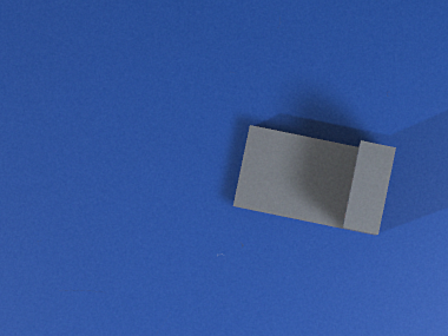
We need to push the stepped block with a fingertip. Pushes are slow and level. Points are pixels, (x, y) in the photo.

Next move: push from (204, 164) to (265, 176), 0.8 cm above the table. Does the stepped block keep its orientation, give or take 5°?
Yes
